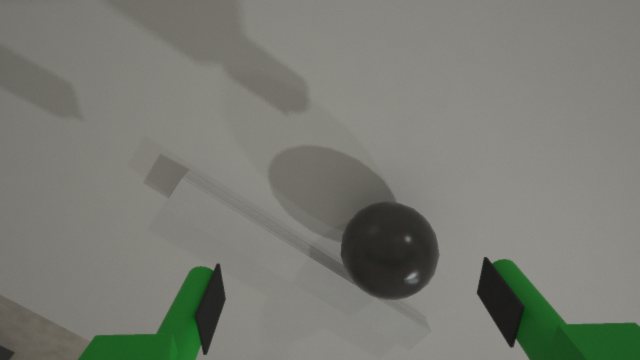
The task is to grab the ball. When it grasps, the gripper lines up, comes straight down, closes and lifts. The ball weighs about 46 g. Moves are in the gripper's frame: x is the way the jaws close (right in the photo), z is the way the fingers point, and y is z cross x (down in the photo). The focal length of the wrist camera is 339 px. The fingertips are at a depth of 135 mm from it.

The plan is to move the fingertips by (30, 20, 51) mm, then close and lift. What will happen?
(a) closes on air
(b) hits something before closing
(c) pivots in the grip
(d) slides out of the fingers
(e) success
e

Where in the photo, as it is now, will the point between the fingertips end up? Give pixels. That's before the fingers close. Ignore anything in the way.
(395, 245)

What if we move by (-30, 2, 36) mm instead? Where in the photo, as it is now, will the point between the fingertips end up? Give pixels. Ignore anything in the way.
(284, 235)

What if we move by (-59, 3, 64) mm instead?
(238, 211)

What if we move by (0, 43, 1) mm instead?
(349, 352)
